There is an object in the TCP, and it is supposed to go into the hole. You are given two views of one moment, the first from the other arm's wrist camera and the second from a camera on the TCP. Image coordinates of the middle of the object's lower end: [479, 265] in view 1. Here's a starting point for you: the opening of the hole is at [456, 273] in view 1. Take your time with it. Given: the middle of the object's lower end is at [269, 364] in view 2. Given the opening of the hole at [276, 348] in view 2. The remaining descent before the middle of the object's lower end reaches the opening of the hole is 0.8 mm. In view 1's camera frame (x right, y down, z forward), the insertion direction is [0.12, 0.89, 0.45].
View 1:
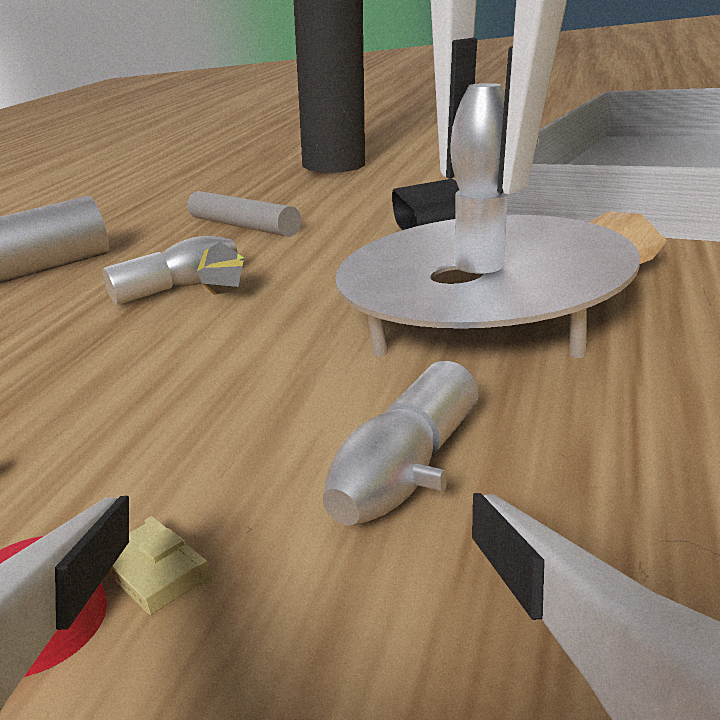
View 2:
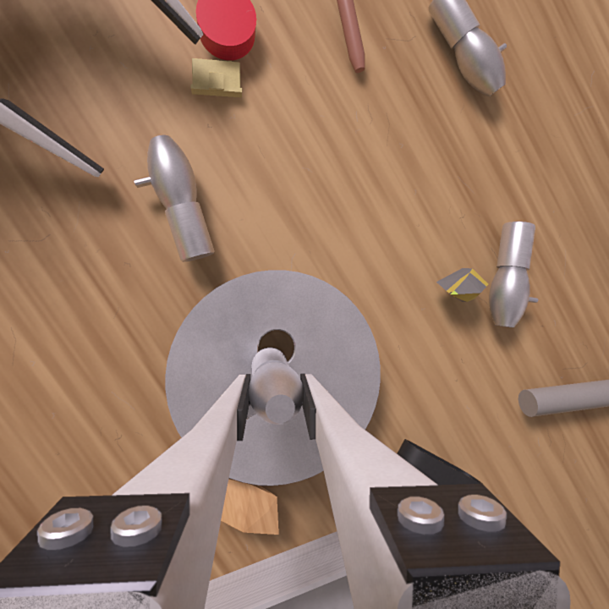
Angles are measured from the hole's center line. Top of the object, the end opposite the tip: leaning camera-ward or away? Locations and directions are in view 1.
Away
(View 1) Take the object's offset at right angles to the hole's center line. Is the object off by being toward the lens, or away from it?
Away from the lens, 3.2 mm.
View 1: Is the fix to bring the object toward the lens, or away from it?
Toward the lens, 3.2 mm.
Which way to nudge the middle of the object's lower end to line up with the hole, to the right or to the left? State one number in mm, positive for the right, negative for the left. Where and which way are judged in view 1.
-7.7
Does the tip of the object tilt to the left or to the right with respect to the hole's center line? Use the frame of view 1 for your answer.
left
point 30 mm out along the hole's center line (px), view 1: [450, 184]
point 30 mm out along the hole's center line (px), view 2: [285, 358]
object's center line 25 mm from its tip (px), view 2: [273, 380]
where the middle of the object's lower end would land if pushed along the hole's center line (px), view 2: [269, 364]
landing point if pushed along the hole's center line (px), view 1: [479, 268]
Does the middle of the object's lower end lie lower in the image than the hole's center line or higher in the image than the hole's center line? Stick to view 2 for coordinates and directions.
lower
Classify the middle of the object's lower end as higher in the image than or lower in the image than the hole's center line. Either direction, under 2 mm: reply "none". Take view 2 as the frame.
lower
